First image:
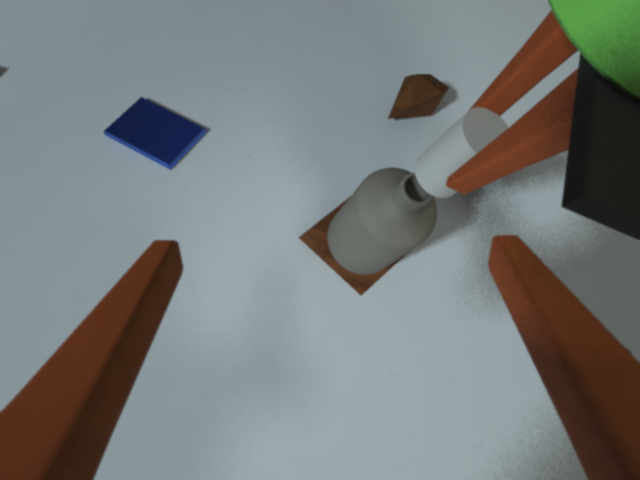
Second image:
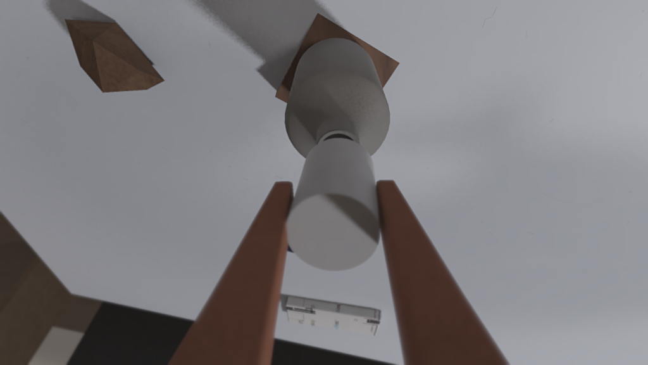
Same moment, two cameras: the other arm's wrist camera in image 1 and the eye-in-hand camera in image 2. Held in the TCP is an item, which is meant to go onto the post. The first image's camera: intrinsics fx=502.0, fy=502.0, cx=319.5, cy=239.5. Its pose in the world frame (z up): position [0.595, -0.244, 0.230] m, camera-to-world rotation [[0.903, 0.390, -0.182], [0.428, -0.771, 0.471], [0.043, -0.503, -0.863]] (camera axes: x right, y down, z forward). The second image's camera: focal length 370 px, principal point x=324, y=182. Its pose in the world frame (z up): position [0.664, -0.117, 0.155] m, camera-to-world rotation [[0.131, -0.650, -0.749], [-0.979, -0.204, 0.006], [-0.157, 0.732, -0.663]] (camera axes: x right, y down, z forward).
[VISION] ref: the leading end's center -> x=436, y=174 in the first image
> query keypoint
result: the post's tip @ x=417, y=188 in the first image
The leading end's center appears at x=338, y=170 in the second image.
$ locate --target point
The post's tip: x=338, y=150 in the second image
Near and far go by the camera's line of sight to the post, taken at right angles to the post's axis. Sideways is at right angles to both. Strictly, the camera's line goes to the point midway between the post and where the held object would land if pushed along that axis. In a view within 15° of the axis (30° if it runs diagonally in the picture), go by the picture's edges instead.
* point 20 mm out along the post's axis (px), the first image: x=441, y=166
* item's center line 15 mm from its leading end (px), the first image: x=461, y=155
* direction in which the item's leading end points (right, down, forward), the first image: [-0.34, 0.32, 0.88]
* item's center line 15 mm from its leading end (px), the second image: x=336, y=198
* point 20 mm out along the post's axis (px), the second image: x=339, y=186
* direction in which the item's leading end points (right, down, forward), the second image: [0.08, -0.47, 0.88]
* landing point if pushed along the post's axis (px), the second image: x=338, y=146
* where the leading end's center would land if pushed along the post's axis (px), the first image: x=420, y=189
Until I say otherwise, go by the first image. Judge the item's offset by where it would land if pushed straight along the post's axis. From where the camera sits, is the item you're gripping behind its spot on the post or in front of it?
Behind
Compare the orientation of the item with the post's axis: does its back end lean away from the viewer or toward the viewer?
away
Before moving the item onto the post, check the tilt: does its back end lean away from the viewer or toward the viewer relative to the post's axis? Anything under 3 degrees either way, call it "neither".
away
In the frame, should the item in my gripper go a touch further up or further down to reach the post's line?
up
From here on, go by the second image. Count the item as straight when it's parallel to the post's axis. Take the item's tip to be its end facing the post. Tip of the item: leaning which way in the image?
Right
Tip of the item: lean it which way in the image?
Left
